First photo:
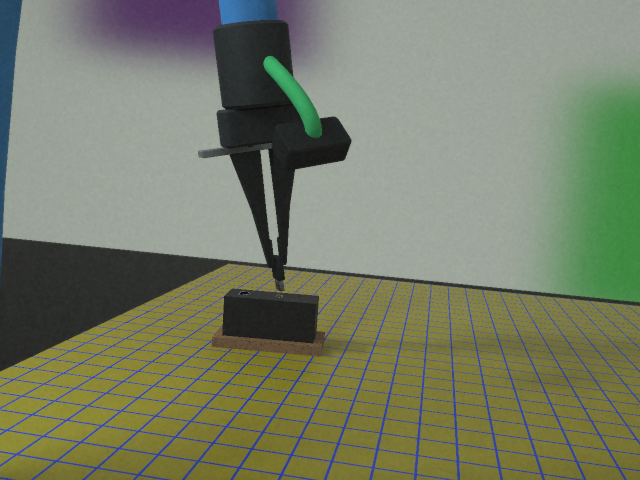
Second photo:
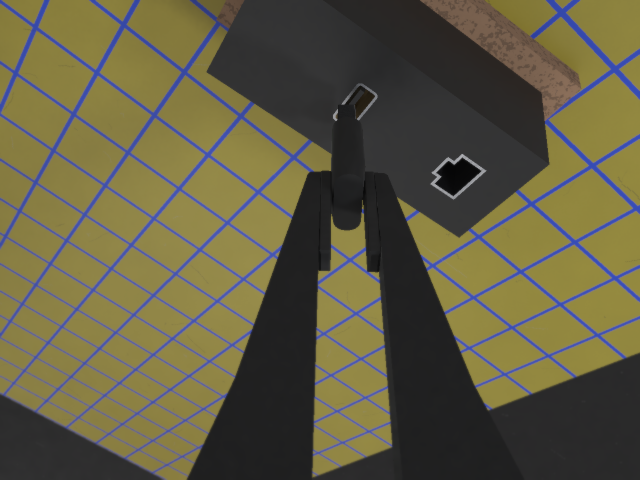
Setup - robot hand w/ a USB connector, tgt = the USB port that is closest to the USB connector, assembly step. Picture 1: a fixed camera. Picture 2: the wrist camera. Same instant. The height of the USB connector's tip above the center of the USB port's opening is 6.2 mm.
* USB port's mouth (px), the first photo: (279, 296)
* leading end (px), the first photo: (280, 289)
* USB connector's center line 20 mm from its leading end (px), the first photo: (278, 270)
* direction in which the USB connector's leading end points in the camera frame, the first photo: [0.09, 0.97, 0.24]
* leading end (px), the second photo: (345, 124)
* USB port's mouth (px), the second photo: (354, 106)
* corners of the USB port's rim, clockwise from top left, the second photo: (359, 84), (375, 95), (349, 127), (334, 117)
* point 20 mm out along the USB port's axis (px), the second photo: (341, 147)
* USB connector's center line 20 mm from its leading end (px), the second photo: (346, 166)
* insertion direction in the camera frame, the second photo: [0.21, -0.67, 0.71]
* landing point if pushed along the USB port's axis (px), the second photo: (349, 112)
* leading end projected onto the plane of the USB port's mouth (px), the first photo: (279, 295)
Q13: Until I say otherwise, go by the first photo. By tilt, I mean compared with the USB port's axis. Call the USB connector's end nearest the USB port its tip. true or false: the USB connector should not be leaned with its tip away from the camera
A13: true
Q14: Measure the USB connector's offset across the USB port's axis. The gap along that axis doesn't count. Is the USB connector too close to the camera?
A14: No.
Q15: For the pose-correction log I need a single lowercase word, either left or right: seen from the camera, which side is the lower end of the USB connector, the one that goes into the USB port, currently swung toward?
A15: right
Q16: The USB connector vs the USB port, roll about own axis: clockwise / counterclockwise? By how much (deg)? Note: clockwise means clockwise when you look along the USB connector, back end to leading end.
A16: 31.4° counterclockwise
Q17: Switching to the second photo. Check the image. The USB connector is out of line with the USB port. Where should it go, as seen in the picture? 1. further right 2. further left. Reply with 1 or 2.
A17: 1
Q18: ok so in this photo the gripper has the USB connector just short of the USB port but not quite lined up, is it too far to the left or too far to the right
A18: too far to the left
